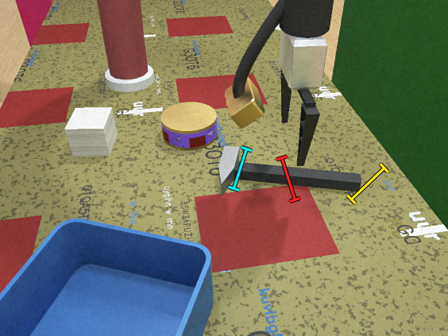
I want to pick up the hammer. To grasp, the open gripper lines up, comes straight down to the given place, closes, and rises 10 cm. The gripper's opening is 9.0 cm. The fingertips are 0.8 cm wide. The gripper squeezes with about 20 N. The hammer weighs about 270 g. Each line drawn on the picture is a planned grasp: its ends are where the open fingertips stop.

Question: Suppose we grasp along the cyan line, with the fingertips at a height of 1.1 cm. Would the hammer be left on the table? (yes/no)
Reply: no
